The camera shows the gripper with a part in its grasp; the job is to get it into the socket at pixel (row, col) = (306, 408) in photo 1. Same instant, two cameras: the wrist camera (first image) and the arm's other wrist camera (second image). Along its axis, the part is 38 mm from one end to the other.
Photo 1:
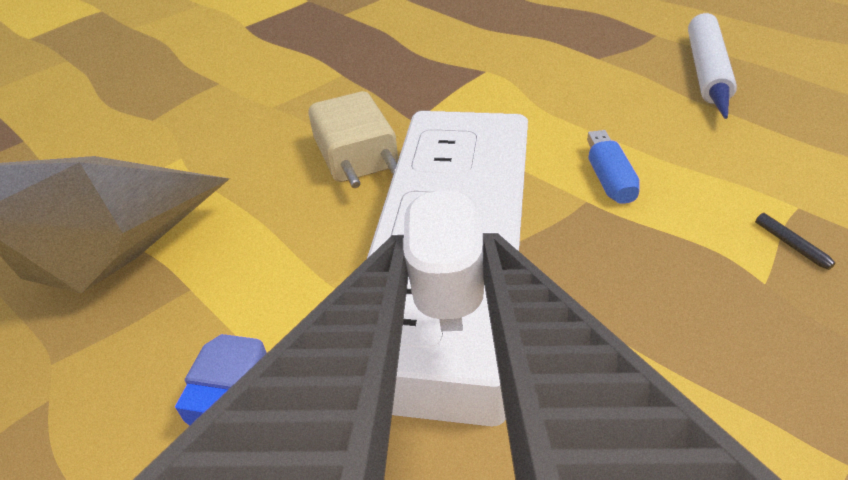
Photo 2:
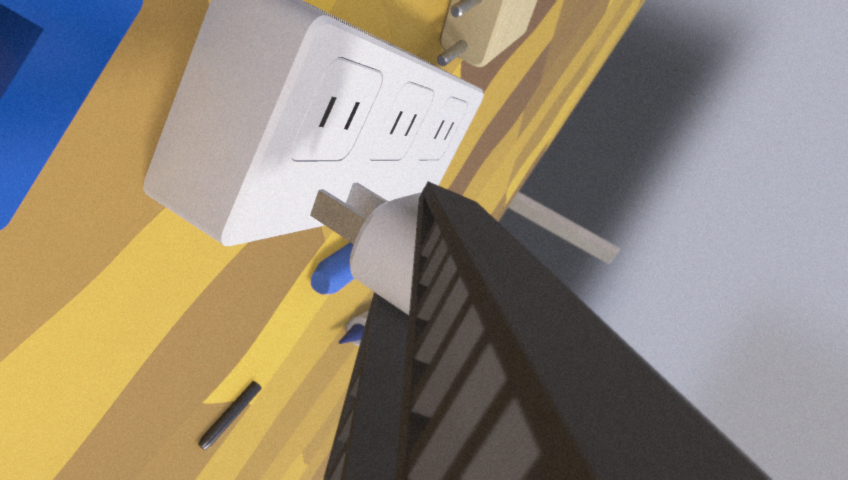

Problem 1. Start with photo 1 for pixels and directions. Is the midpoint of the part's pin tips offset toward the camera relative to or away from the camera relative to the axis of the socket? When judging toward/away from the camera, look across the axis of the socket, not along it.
toward
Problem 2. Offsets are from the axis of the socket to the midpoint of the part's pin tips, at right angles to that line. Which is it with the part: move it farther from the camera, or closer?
Move it farther from the camera, 12.6 mm.
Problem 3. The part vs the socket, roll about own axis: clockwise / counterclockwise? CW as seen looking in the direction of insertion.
counterclockwise
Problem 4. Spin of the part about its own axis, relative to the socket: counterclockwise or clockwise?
counterclockwise
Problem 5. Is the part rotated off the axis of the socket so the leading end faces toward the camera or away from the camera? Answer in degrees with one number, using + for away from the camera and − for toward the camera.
6.6
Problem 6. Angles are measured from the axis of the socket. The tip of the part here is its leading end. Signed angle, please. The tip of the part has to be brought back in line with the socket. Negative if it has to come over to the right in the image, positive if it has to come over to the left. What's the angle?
2.5°
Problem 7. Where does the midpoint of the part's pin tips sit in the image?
[451, 310]
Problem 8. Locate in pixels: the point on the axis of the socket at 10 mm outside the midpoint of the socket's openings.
[405, 285]
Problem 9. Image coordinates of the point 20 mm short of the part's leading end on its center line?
[446, 269]
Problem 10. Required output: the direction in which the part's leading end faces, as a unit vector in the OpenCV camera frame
[0.10, 0.64, 0.76]
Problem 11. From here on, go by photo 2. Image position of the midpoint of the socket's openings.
[340, 114]
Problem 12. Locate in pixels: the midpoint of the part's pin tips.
[333, 197]
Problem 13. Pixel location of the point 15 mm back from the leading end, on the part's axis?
[386, 231]
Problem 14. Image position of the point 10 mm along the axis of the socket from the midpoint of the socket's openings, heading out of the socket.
[375, 134]
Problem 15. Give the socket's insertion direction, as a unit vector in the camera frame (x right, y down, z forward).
[-0.84, -0.50, 0.21]
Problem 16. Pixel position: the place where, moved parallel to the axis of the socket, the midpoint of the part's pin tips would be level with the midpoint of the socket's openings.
[293, 173]
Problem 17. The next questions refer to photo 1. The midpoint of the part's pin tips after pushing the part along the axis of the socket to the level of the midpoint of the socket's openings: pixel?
[452, 334]
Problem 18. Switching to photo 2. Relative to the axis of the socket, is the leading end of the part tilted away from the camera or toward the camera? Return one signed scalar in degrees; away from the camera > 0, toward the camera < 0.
7.0
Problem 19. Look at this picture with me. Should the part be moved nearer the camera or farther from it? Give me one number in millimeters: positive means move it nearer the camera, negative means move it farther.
-5.9 mm
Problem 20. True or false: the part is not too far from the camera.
True
